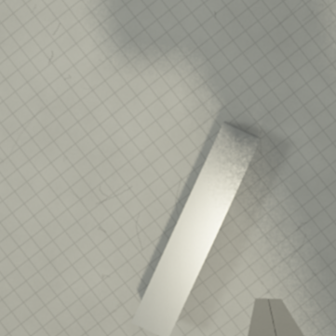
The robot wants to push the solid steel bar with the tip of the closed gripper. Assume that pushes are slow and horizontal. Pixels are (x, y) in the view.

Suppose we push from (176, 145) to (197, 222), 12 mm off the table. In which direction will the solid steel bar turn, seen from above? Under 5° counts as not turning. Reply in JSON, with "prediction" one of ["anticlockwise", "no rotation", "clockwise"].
{"prediction": "clockwise"}
